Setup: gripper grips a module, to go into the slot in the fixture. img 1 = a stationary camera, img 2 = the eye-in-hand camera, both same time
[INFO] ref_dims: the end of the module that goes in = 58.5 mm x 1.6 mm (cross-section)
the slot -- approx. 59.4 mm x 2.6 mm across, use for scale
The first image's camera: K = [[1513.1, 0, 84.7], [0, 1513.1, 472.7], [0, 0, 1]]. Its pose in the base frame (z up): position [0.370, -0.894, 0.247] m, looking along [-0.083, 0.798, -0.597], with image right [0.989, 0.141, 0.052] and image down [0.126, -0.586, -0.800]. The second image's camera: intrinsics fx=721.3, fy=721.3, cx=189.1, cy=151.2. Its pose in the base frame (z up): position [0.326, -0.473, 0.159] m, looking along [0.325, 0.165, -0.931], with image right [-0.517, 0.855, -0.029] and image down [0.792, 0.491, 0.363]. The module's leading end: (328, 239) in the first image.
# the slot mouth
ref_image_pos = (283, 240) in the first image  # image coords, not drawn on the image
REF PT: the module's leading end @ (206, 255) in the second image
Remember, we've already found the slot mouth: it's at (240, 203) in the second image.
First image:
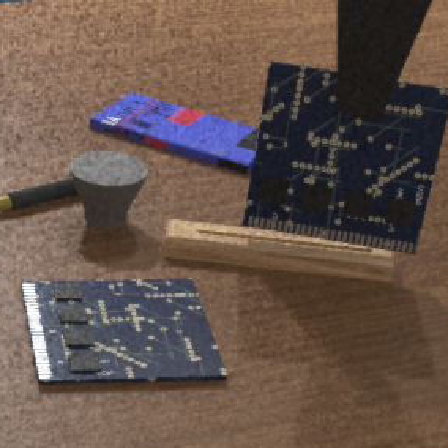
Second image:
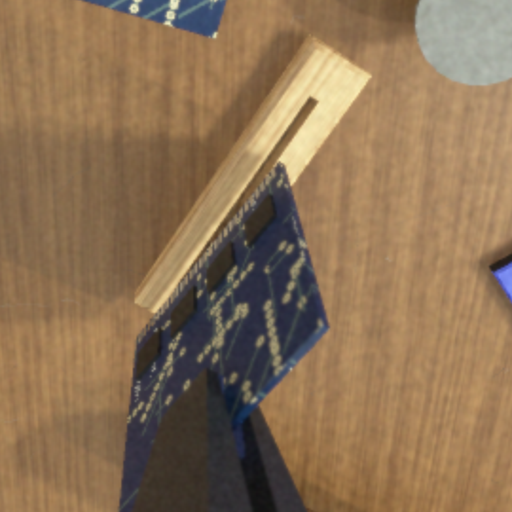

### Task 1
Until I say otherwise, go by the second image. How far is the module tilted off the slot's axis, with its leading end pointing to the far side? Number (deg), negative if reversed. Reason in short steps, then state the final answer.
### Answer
If it were straight, the module would be seen about 29° from end-on
It's seen about 33° from end-on
Its rear end leans 33 - 29 = 4° to the far side, so its leading end points to the near side
Final answer: -4
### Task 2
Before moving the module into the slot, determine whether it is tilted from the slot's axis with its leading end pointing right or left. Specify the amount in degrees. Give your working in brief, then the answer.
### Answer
Leading end at (206, 255)
30 mm back along its center line: (209, 339)
If it were straight, that would be at (205, 331)
The difference has a component of 4.0 px right
At about 5.09 px/mm, that's 4.0 / 5.09 = 0.8 mm
Its rear end leans asin(0.8 / 30) = 2° that way, so its leading end points left
Final answer: left, 2 deg
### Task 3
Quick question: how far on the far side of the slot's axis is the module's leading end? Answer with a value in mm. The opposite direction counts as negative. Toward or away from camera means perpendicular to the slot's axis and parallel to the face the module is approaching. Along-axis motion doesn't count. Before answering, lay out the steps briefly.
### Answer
The second image: leading end at (206, 255), slot at (240, 203)
The first image: leading end at (328, 239), slot at (283, 240)
Let g be the gap along the axis, d the offset away from the second image's camera, and s the offset to the right in the second image
s ≈ -8.4 mm
In the second image it looks 11.5 mm out along the axis: 0.43 g + 0.9 d + 0.05 s = 11.5
In the first image it looks 2.4 mm out along the axis: 0.89 g + 0.27 d + 0.37 s = 2.4
Solving: g = 2.5 mm, d = 12.0 mm
Final answer: 12.0
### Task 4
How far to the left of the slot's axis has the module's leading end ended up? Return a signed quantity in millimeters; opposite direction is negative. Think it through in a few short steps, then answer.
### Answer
Leading end at (206, 255), slot at (240, 203)
Gap along the axis ≈ 2.7 mm
Pushed straight in, it lands at (206, 249)
Its miss has a component of 35.9 px left
Scale that way ≈ 4.27 px/mm
Offset = 35.9 / 4.27 = 8.4 mm
Final answer: 8.4
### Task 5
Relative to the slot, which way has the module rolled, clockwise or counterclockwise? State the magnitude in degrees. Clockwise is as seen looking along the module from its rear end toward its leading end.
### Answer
clockwise, 3 deg
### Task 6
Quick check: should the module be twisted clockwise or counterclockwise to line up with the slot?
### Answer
counterclockwise
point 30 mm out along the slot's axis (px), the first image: (295, 159)
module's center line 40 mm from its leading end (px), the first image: (351, 126)
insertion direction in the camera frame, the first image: [-0.05, 0.80, 0.60]
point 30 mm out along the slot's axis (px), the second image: (246, 270)
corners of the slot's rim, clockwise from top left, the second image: (309, 95), (319, 101), (179, 298), (170, 294)
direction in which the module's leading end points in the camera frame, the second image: [0.00, -0.42, 0.91]
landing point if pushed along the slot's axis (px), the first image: (327, 246)
